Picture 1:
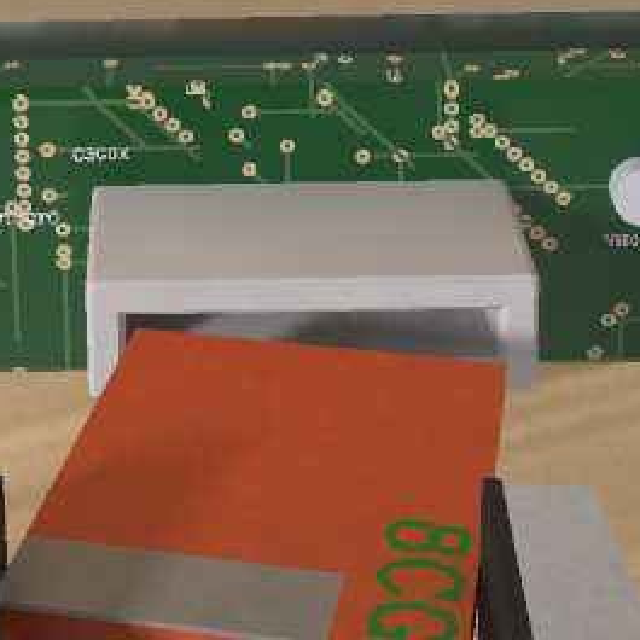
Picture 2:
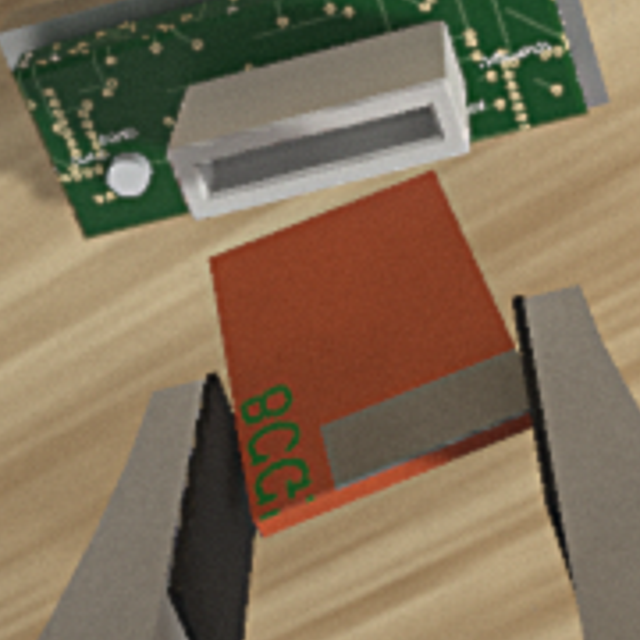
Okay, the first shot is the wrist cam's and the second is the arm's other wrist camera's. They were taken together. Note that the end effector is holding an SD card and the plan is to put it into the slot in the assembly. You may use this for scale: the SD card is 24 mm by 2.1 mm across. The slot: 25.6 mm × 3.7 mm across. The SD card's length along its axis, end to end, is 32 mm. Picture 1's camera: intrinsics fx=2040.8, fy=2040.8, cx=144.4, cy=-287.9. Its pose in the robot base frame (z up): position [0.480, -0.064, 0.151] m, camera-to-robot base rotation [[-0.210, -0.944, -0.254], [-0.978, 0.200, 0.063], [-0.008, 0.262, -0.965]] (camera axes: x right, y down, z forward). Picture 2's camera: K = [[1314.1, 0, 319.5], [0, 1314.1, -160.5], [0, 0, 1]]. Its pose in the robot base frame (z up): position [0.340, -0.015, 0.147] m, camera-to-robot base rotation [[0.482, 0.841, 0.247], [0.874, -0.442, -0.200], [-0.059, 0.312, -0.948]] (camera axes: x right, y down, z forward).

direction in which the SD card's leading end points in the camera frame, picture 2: [-0.19, -0.35, 0.92]
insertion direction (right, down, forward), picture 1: [0.01, -0.26, 0.97]
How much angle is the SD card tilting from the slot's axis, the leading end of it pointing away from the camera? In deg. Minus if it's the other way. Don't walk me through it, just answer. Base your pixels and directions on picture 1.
8.1
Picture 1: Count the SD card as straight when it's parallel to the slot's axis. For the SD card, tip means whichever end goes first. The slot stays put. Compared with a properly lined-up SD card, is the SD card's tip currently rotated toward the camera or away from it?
The tip is rotated 8.1° away from the camera.
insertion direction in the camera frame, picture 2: [0.06, -0.31, 0.95]
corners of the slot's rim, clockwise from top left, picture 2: (196, 167), (429, 107), (439, 138), (207, 196)
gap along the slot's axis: 7.4 mm
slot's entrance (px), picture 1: (312, 339)
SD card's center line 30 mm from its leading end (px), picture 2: (396, 452)
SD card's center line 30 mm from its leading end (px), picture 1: (228, 628)
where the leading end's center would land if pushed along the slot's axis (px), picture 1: (309, 297)
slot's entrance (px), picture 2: (316, 153)
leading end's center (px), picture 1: (317, 359)
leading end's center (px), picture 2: (324, 219)
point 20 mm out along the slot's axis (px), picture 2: (303, 272)
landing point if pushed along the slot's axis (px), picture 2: (328, 178)
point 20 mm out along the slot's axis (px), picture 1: (336, 528)
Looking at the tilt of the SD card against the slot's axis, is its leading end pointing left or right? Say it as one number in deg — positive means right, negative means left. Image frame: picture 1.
11.9
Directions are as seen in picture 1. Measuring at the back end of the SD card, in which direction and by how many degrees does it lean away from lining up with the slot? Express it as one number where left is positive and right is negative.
+11.9°
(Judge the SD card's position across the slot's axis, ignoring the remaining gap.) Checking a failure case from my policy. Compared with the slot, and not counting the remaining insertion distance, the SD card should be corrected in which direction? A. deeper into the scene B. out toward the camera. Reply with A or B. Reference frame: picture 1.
A
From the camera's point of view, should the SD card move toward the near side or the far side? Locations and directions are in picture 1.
Toward the far side.
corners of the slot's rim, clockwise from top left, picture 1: (125, 318), (500, 312), (499, 360), (126, 366)
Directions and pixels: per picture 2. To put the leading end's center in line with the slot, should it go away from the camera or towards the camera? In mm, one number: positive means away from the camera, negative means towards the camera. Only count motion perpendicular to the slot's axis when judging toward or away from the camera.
-2.9
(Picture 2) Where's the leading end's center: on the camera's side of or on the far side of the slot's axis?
far side
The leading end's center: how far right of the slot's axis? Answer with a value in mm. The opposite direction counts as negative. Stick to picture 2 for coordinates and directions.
1.5
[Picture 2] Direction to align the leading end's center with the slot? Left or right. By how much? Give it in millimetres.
left, 1.5 mm
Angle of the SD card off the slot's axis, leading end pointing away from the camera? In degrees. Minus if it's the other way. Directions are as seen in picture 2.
-1.1
